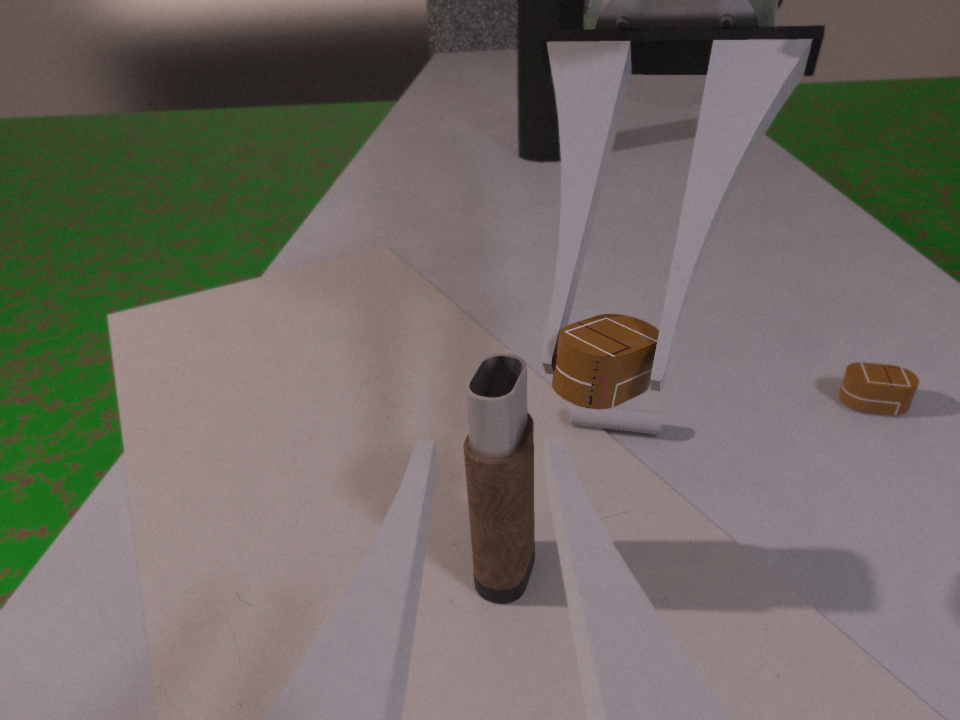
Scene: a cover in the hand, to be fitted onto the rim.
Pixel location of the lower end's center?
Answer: [601, 384]
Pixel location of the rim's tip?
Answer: [496, 375]
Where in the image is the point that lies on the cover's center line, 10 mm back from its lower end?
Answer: [607, 354]
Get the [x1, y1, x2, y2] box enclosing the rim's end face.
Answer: [465, 353, 526, 400]
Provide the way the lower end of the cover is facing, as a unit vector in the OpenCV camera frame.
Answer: [-0.08, 0.88, 0.47]
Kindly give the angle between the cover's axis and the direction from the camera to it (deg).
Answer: 61.6
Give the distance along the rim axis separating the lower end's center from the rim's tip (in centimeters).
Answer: 0.4
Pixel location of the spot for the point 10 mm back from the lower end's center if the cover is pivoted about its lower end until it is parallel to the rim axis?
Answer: [602, 355]
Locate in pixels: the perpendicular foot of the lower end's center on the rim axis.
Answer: [496, 364]
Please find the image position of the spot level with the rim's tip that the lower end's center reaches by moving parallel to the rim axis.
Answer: [600, 396]
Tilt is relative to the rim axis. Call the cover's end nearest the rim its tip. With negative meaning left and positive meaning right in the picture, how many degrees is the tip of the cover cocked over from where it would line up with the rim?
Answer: -7.3°
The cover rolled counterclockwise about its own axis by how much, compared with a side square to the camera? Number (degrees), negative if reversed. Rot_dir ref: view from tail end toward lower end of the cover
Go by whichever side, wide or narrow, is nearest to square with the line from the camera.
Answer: -34.0
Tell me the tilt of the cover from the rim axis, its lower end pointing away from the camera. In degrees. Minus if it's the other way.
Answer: -5.3
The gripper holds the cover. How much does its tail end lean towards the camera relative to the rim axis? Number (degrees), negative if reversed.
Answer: -5.3
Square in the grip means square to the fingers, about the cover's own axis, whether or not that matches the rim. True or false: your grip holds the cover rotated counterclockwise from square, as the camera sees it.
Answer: False
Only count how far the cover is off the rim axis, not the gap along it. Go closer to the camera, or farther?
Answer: Farther.
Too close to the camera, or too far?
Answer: Too close.
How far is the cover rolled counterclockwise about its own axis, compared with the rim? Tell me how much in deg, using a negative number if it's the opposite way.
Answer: -30.4
